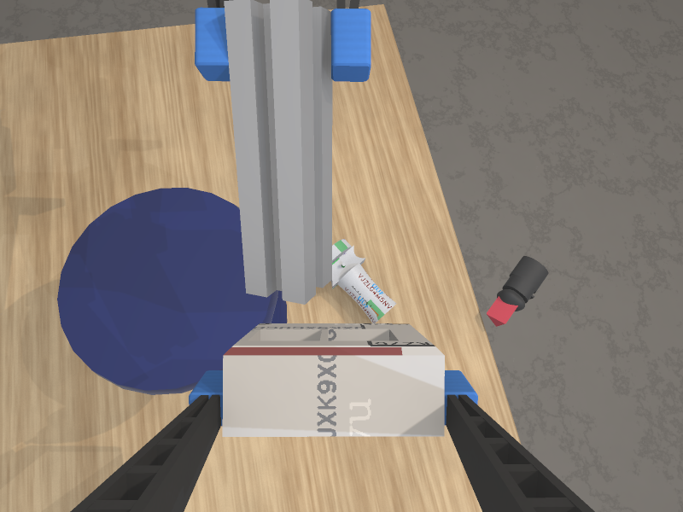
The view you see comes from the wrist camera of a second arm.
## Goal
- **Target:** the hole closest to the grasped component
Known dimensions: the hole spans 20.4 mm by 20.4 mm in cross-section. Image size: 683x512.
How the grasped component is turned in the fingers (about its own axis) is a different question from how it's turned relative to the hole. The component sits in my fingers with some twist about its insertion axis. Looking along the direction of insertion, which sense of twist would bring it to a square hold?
Counterclockwise

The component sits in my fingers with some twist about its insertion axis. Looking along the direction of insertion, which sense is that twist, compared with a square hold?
Clockwise

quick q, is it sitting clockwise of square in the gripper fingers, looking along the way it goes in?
yes

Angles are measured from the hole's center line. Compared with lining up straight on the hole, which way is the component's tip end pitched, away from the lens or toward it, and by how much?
Away from the lens, 20°

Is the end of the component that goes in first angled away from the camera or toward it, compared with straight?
away

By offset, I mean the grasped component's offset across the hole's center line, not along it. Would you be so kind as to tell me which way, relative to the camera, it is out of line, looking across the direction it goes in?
Away from the camera

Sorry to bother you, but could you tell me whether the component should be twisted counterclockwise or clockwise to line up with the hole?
Counterclockwise

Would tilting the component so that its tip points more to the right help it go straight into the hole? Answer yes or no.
no

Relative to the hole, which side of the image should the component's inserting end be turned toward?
Left

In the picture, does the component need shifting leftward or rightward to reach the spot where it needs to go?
It needs shifting leftward.

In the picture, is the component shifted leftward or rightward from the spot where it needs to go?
It's shifted rightward.

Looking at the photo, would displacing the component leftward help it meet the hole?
Yes
